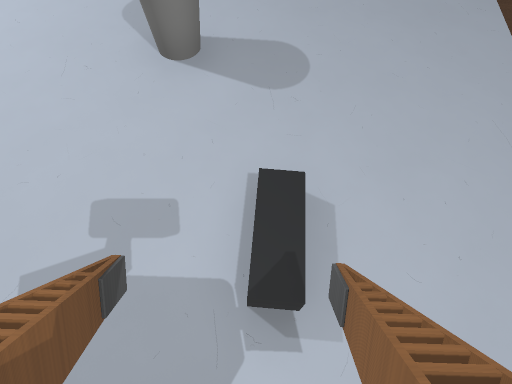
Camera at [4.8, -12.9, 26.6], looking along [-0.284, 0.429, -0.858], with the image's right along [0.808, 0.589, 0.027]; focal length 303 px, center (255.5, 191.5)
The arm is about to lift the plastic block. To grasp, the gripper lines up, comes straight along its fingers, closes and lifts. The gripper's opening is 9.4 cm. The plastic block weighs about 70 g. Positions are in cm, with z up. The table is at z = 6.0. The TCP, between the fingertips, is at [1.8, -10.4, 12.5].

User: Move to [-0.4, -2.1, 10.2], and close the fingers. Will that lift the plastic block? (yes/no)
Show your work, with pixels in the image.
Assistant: Open fingertips: [211, 164] and [352, 169]
Their height above the table: 4.2 cm
Way in: clear.
Between the pads: nothing. They close 1.5 cm to the side of it.
Answer: no

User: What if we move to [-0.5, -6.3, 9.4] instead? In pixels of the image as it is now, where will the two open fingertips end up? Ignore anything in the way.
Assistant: [167, 213] and [317, 218]

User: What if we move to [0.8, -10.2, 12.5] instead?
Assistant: [113, 257] and [312, 265]

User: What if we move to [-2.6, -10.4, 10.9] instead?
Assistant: [81, 233] and [252, 240]

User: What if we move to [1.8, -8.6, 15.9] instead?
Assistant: [131, 211] and [372, 220]
